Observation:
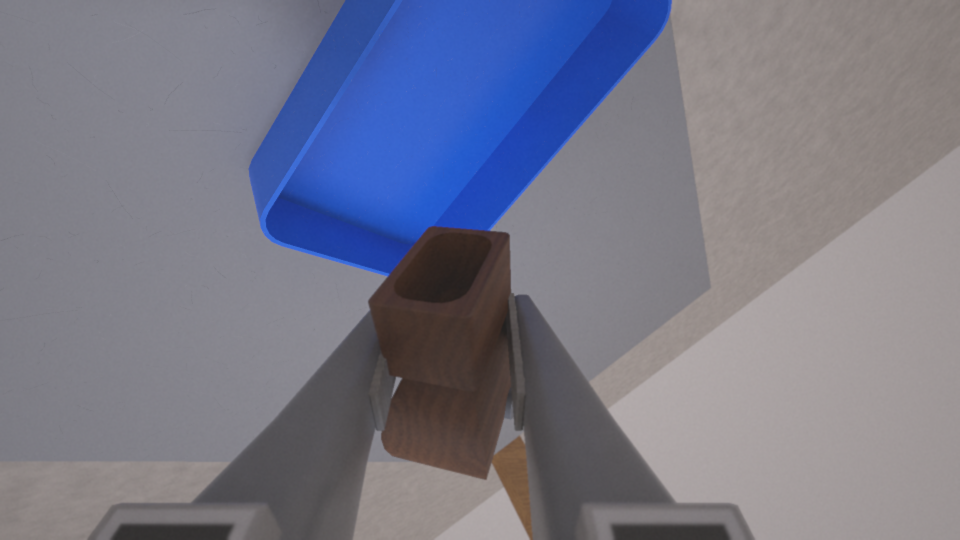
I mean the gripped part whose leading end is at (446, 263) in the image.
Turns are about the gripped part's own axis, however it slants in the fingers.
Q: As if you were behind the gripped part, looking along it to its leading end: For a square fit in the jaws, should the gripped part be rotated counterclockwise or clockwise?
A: Clockwise
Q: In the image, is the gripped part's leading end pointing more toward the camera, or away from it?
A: Toward
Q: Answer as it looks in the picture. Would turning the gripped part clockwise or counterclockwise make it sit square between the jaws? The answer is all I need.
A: Counterclockwise
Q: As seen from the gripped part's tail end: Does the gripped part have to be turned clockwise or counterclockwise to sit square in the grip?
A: Clockwise
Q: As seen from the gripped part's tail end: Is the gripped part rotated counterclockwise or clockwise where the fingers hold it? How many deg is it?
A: Counterclockwise, 16°
